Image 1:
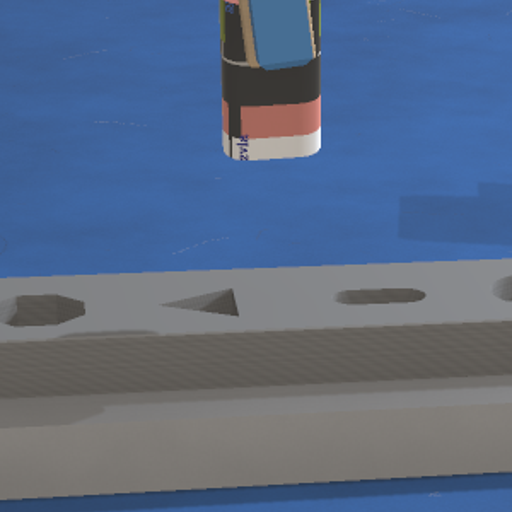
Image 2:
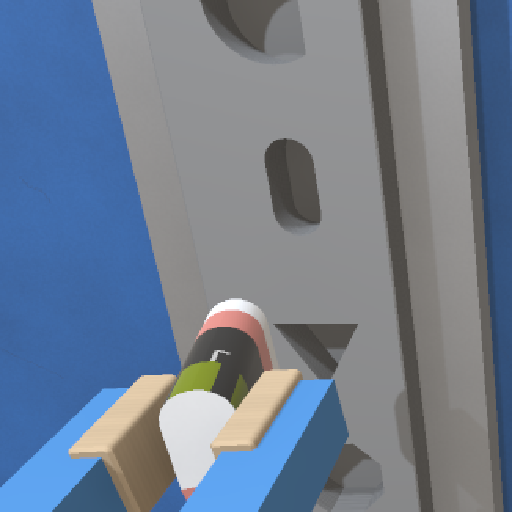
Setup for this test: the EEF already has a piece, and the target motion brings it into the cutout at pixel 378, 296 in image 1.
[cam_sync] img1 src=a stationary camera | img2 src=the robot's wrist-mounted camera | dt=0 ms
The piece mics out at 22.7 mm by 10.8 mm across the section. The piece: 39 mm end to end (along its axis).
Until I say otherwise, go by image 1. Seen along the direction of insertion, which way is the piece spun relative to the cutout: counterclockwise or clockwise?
It's spun counterclockwise.

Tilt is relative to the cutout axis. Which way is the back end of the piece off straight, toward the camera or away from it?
Toward the camera, by 16°.

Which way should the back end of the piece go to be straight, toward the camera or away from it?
Away from the camera, by 16°.

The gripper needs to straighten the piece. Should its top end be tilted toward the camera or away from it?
away

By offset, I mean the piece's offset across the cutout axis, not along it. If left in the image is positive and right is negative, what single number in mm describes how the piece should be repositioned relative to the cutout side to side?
-25 mm

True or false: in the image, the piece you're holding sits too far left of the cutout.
True

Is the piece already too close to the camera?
Yes
